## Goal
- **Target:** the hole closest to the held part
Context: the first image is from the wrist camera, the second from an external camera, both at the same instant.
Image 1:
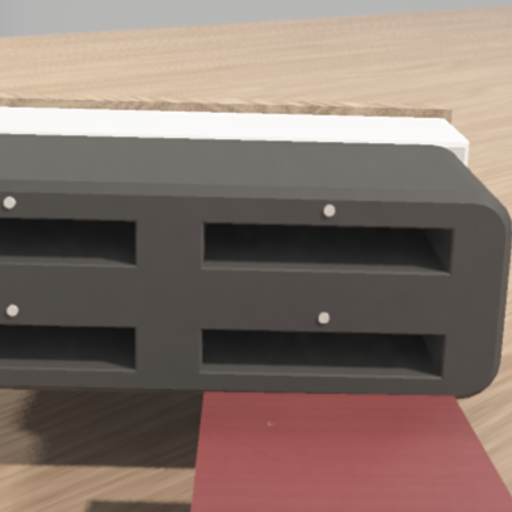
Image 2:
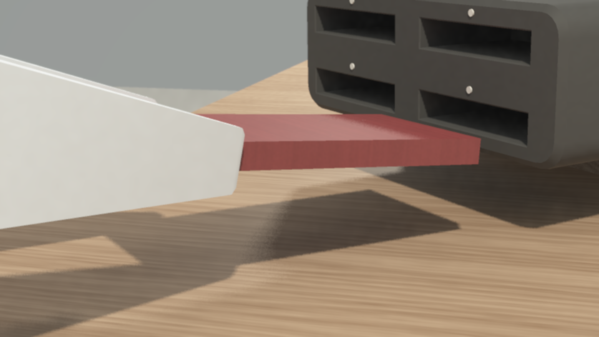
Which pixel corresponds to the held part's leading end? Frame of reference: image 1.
(328,411)

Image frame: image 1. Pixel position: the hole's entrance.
(321,353)

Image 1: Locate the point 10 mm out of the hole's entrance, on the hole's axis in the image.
(326,377)

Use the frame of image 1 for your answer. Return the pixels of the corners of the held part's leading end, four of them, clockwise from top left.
(204,391), (453,395), (452,431), (203,427)

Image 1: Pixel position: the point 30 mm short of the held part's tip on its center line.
(345,488)

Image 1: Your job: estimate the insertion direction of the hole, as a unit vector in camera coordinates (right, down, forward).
[0.00, -0.23, 0.97]

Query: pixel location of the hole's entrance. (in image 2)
(469,116)

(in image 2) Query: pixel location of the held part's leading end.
(427,137)

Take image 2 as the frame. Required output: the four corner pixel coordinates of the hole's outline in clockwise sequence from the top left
(419,90), (527,113), (526,146), (418,118)

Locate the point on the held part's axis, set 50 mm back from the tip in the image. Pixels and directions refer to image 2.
(269,139)

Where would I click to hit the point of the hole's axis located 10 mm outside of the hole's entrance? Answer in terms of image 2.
(441,120)

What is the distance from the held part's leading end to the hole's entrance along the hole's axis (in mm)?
14.8 mm

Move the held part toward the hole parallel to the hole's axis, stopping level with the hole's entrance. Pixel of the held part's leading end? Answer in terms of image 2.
(469,131)

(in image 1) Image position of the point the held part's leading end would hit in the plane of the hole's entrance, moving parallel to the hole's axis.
(321,374)

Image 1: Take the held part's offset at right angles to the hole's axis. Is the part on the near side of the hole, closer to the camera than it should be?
No

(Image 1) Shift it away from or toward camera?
Toward

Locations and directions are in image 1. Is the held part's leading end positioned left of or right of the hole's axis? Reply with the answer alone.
Left

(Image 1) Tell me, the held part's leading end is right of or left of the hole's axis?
Left

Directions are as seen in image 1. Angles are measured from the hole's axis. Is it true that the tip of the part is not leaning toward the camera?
Yes

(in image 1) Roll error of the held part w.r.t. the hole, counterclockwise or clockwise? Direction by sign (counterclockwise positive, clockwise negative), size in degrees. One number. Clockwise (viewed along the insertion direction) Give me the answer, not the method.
1
